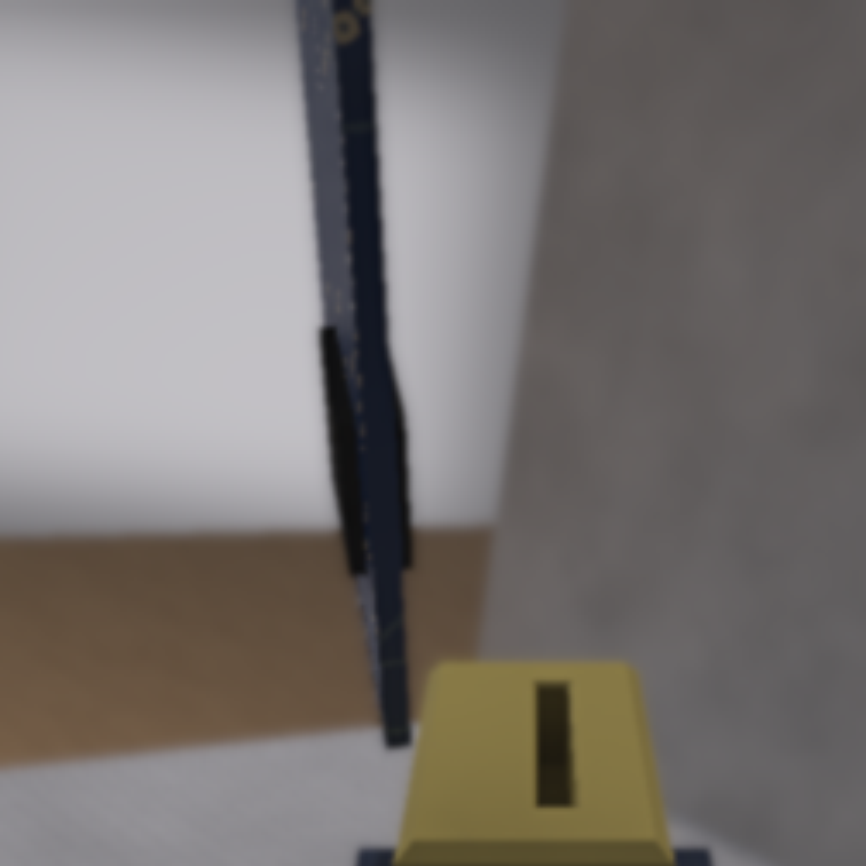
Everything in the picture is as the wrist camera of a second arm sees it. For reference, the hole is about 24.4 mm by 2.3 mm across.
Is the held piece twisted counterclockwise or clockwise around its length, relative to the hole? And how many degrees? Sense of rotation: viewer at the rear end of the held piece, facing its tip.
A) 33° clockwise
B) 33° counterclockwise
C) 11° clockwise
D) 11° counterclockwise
D
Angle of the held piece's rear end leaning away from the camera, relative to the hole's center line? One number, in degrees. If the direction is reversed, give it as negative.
-26
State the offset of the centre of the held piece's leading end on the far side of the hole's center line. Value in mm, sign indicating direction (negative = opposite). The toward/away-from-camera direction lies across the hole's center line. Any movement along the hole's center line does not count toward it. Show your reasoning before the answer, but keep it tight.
Tip at (372, 617), hole at (554, 738)
Gap along the axis ≈ 7.6 mm
Pushed straight in, it lands at (377, 735)
Its miss has a component of 4.5 px farther from the camera
Scale that way ≈ 5.03 px/mm
Offset = 4.5 / 5.03 = 0.9 mm
Final answer: 0.9
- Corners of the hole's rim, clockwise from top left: (536, 682), (569, 682), (576, 806), (536, 806)
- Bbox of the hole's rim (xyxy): [536, 682, 576, 806]
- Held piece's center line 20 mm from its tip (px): (351, 323)
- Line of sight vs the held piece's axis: 50°
